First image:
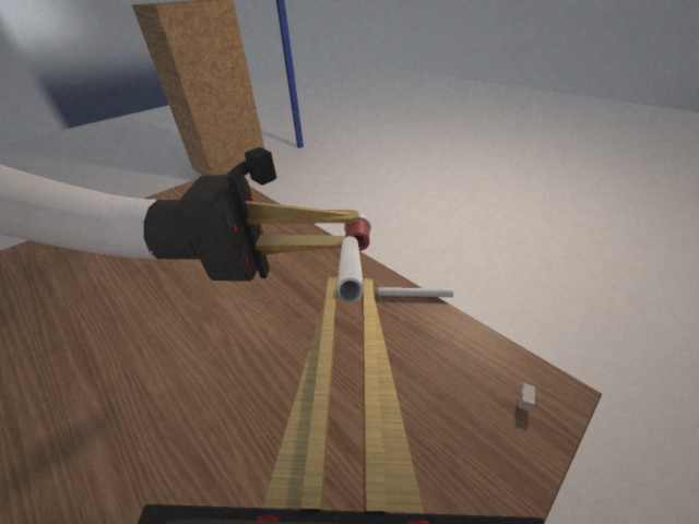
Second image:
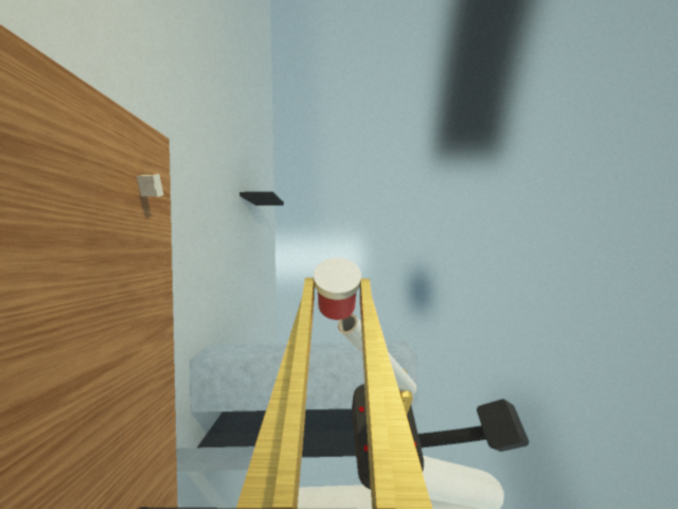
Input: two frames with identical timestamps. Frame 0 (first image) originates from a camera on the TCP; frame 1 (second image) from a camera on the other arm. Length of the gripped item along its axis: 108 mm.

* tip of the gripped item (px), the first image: (350, 244)
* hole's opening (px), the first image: (357, 242)
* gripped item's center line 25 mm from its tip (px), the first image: (350, 251)
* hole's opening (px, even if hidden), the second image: (336, 304)
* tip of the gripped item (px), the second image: (347, 323)
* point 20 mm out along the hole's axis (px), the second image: (336, 325)
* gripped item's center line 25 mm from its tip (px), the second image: (365, 342)
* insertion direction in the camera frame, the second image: [0.02, -0.72, -0.70]
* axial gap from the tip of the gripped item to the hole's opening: 9.9 mm
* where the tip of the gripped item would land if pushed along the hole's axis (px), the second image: (348, 312)
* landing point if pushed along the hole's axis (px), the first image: (350, 236)
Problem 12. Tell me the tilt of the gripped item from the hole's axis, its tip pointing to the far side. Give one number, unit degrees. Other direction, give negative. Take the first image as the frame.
28
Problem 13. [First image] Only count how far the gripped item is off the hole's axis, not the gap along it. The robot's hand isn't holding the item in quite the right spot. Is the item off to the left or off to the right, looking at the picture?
It's off to the left.
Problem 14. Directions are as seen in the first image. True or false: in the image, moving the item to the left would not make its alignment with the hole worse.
False
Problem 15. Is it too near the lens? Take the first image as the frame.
Yes
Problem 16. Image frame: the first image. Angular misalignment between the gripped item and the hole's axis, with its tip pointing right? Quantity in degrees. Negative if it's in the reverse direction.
-1
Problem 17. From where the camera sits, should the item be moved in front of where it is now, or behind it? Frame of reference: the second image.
behind
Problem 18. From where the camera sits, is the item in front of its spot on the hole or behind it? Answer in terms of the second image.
in front
